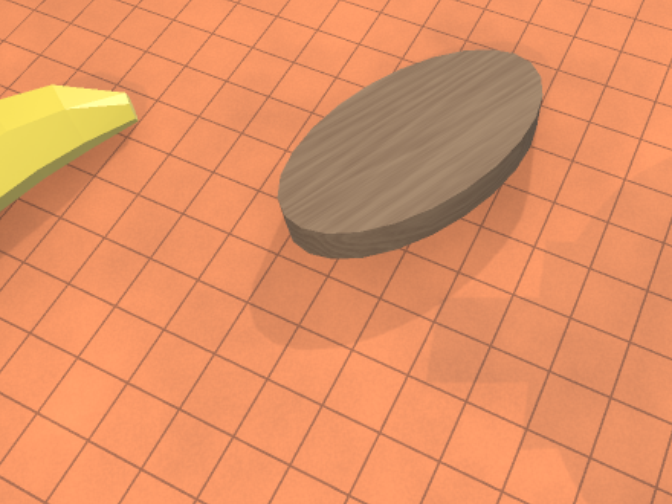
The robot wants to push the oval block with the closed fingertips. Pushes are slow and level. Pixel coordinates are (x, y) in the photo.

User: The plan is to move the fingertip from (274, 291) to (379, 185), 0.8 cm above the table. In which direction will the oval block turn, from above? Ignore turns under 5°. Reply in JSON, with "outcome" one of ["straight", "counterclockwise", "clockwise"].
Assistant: {"outcome": "straight"}
